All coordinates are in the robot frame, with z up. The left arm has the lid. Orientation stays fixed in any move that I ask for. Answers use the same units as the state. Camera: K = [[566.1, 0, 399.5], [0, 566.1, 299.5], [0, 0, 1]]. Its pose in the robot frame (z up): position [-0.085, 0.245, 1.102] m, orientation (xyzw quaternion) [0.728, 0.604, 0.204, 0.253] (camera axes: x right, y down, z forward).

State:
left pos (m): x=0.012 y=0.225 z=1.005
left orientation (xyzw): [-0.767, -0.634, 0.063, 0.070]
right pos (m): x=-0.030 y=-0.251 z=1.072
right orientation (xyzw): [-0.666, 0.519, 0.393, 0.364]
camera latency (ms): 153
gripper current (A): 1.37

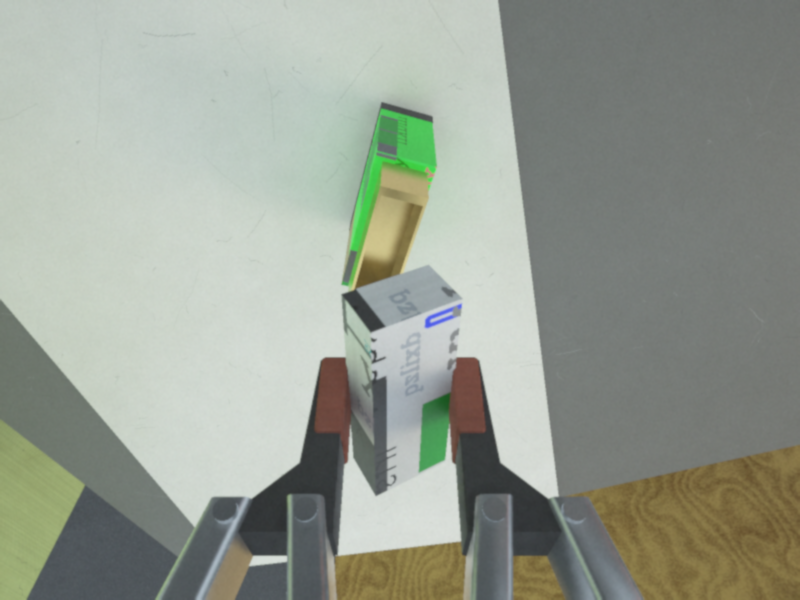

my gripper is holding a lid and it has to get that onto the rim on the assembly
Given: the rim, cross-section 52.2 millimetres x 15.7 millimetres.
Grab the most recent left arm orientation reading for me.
[-0.767, -0.634, 0.063, 0.070]
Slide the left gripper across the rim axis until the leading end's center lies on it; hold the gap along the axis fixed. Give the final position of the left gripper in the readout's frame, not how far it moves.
x=0.019 y=0.221 z=1.005
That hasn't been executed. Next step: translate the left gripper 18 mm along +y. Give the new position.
x=0.012 y=0.243 z=1.005
